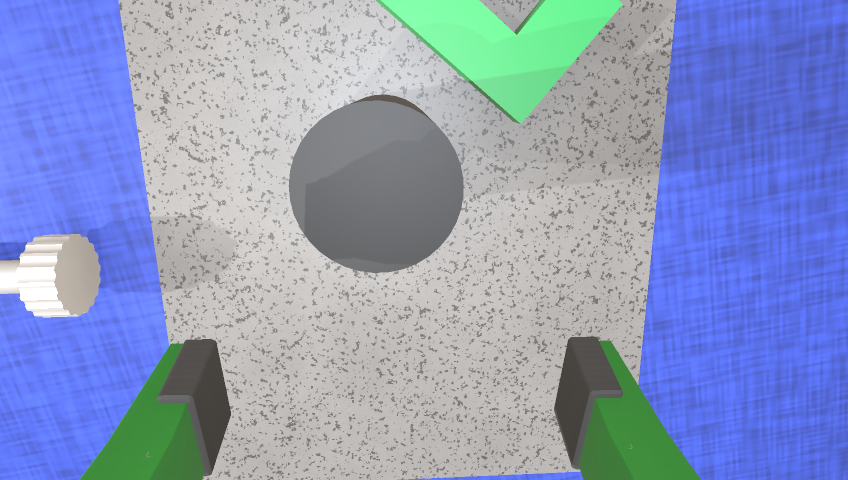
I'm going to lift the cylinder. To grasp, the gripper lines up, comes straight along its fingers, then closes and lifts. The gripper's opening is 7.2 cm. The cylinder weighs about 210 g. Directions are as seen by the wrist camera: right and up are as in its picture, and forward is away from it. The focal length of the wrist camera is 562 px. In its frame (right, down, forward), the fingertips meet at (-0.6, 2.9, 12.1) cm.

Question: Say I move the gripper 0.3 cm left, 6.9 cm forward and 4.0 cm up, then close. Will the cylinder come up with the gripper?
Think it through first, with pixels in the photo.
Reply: Open fingertips: (289, 208) and (502, 209)
Their height above the table: 8.9 cm
Way in: clear.
The fingers overlap it by 1.6 cm from their tips.
Width at the pads: 5.4 cm
Once gripped, the pads press on it about 5° from head-on.
Weight: about 210 g
Center of mass: (381, 167)
The pads can hold that.
Answer: Yes.
